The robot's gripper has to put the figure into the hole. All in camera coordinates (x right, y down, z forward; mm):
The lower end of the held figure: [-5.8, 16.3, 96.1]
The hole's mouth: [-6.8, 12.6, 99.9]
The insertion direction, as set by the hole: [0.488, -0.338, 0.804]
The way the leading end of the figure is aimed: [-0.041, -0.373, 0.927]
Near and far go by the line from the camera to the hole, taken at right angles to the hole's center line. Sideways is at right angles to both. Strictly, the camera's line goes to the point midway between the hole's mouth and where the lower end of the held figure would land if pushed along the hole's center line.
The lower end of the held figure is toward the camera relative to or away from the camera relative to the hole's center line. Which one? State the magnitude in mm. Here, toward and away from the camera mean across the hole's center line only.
toward, 0.8 mm
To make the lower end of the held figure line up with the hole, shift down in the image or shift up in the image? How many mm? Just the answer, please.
up, 3.7 mm
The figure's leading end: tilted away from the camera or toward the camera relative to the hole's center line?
away
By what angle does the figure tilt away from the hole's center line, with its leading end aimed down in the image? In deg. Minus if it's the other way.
-22
